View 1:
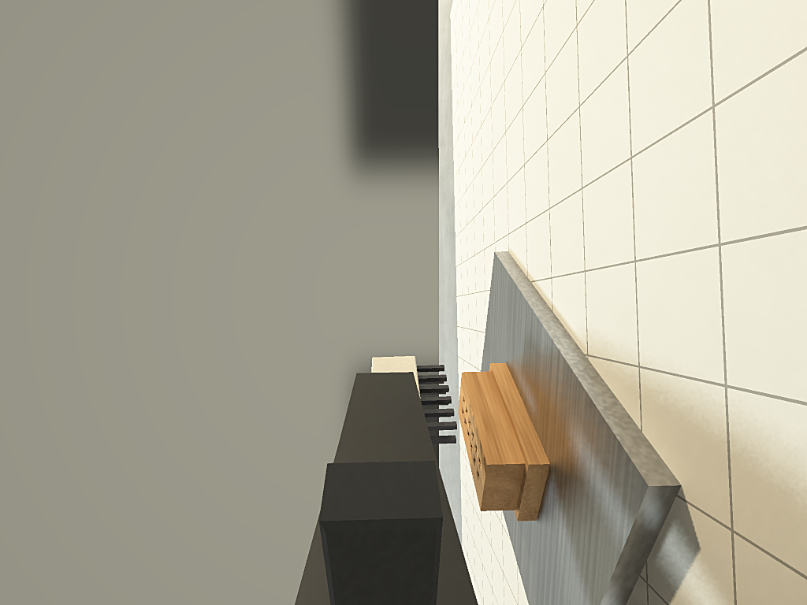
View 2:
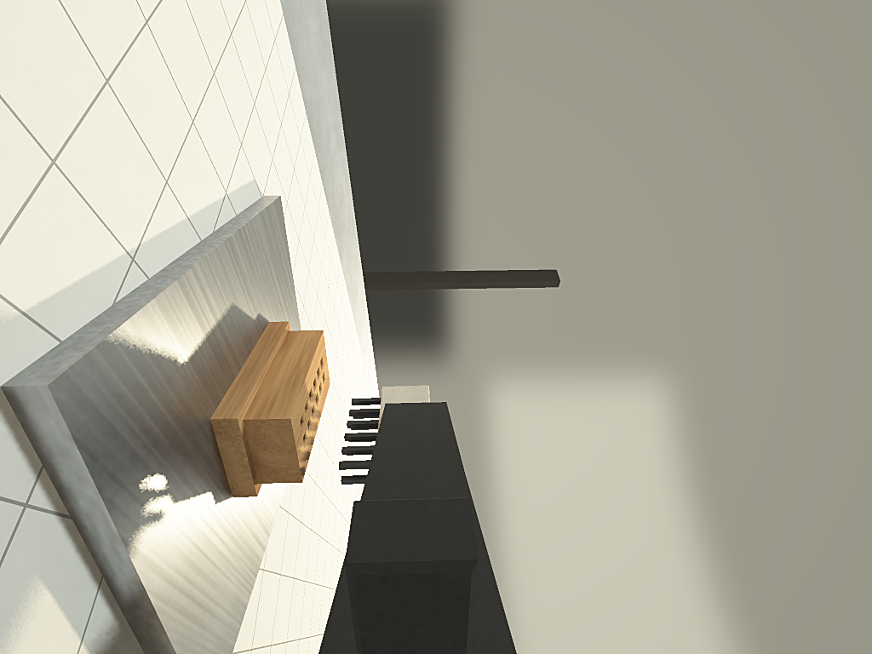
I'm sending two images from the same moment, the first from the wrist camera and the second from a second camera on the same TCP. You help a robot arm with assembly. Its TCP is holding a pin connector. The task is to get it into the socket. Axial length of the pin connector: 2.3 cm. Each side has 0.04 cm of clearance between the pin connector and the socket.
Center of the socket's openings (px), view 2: (314, 397)
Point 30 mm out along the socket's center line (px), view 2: (428, 395)
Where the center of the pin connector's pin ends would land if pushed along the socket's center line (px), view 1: (473, 400)
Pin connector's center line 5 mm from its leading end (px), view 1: (433, 401)
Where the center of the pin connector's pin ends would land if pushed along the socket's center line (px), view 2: (320, 438)
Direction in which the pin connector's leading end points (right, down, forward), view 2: [-1.00, 0.03, -0.02]
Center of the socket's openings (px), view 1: (470, 434)
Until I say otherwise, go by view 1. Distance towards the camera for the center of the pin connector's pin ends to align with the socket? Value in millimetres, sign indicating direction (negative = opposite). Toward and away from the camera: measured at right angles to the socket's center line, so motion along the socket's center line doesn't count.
-9.7
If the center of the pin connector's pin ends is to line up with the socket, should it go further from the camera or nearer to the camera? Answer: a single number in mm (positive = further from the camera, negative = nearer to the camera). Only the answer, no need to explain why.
9.7
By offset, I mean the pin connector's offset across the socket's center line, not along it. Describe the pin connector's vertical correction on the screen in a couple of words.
Move it down
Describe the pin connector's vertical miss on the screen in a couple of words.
Too far up
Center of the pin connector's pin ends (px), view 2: (346, 438)
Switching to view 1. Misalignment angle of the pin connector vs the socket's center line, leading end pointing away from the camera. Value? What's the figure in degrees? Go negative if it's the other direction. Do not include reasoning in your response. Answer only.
-1
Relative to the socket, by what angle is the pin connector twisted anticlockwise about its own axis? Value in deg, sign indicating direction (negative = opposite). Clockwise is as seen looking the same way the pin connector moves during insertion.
0
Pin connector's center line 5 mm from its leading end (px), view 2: (365, 437)
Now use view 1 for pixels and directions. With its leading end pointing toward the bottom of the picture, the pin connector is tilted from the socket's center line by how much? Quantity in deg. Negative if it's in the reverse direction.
-1
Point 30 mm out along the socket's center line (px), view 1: (375, 437)
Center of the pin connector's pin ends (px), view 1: (449, 400)
